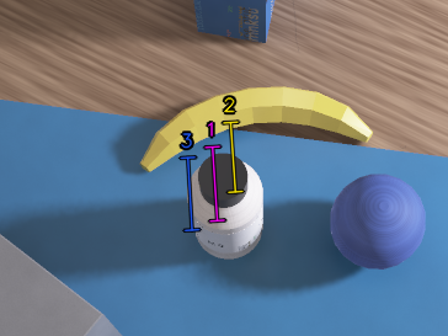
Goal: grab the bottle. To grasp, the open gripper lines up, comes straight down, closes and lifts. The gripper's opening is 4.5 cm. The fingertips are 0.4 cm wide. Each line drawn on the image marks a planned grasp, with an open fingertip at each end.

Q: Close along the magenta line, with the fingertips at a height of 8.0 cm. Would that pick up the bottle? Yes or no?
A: Yes
